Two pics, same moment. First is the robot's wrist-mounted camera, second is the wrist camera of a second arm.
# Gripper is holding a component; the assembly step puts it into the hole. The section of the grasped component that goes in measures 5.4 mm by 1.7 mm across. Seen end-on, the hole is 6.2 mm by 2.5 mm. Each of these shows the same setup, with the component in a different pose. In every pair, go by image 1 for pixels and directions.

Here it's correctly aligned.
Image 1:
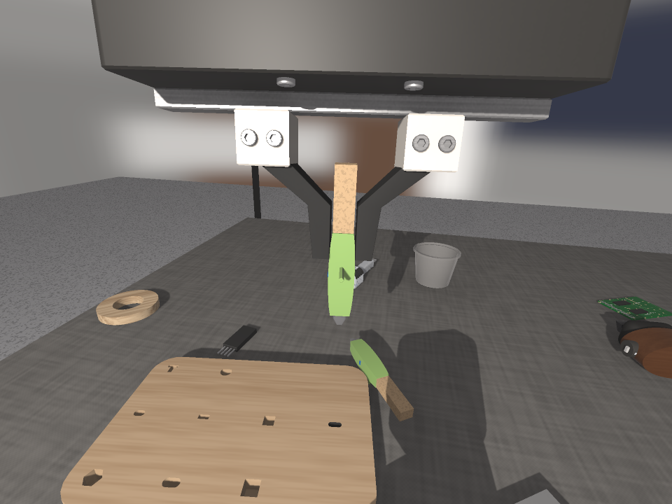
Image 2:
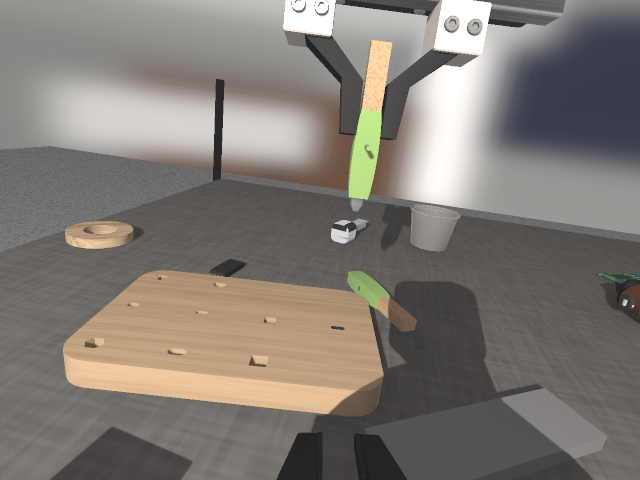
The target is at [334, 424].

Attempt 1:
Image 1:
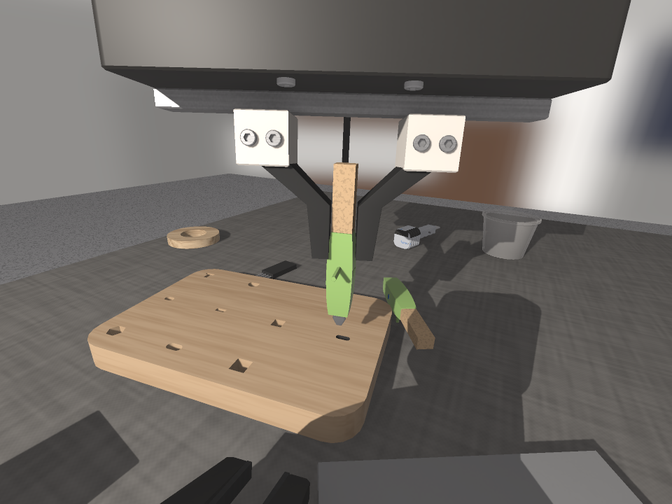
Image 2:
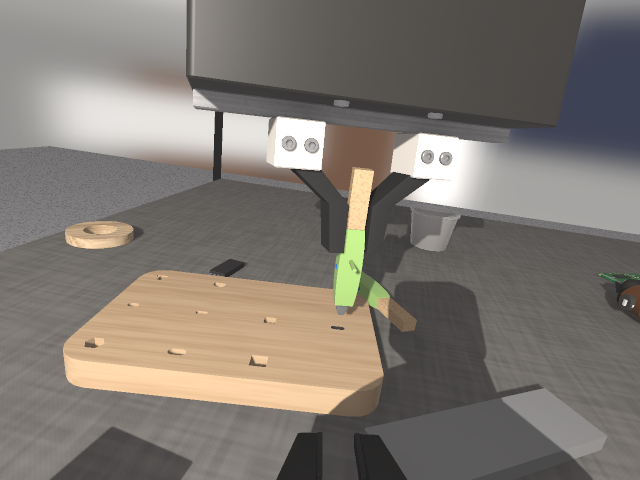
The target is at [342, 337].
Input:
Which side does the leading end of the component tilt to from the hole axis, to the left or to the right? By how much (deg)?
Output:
0 degrees
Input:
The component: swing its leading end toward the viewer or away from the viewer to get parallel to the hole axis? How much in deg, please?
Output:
0 degrees
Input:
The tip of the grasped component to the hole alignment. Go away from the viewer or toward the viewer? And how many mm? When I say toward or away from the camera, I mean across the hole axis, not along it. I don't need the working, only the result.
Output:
away, 6 mm

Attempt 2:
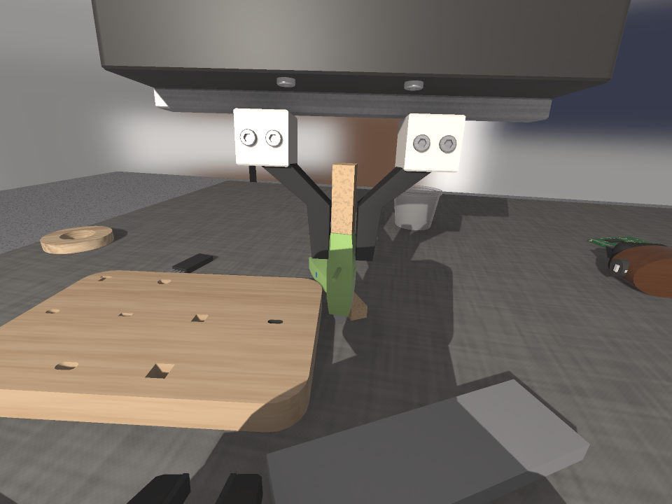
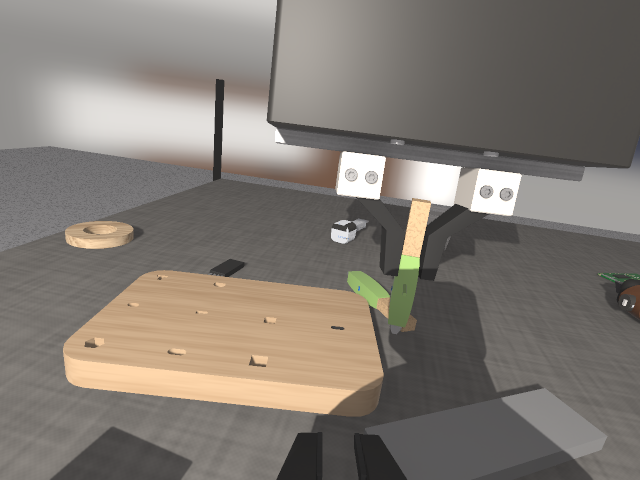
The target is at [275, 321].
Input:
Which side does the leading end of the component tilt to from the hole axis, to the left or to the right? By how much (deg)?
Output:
0 degrees
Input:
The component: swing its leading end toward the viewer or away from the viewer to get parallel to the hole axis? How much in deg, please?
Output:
toward, 1 degree
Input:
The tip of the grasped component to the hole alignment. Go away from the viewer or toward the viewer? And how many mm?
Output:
away, 3 mm

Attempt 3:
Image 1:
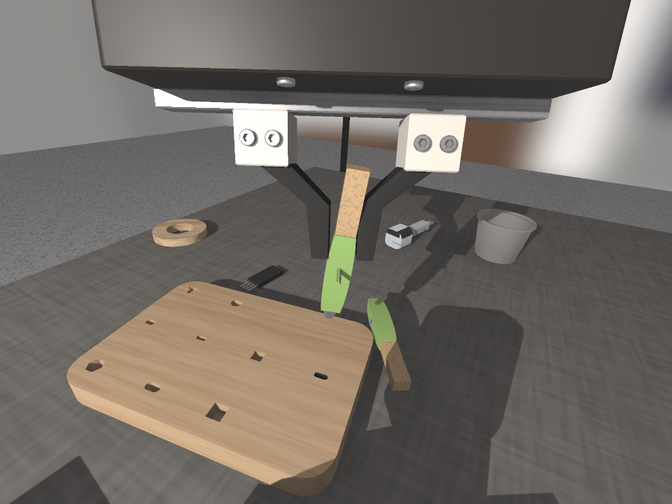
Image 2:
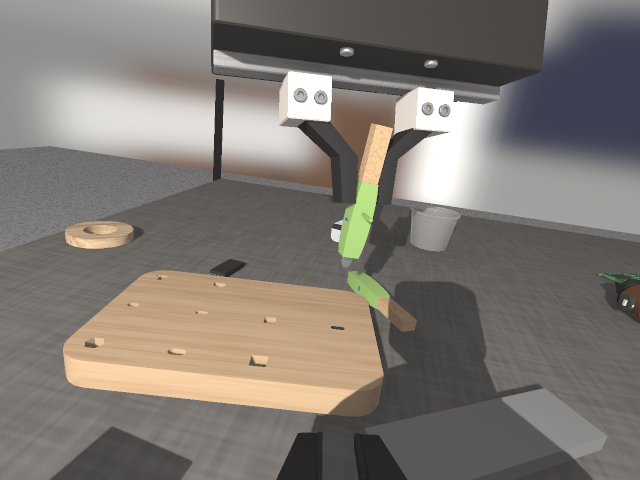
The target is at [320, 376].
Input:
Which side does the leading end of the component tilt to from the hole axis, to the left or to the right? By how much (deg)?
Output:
left, 6 degrees
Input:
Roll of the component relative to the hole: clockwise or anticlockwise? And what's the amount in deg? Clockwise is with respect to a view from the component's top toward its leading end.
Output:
anticlockwise, 16 degrees
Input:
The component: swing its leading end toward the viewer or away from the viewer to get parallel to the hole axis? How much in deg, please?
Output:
0 degrees
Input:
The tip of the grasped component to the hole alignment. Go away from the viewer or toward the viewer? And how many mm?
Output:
toward, 7 mm

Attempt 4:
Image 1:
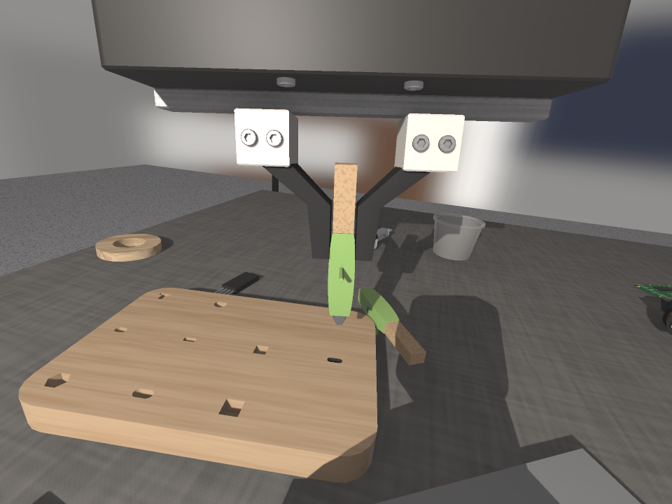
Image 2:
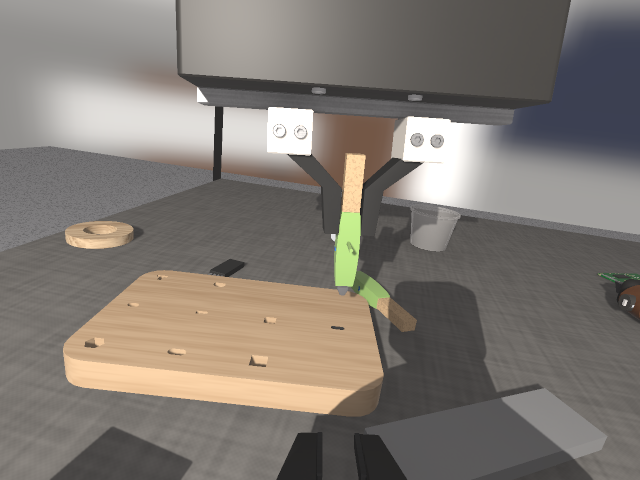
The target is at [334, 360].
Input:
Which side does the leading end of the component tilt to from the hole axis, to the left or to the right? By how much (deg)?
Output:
right, 3 degrees
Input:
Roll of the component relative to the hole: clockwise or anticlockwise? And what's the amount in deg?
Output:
anticlockwise, 4 degrees
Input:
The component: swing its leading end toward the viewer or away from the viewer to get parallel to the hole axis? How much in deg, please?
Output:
toward, 1 degree
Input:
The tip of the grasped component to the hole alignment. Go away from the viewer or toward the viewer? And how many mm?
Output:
toward, 4 mm
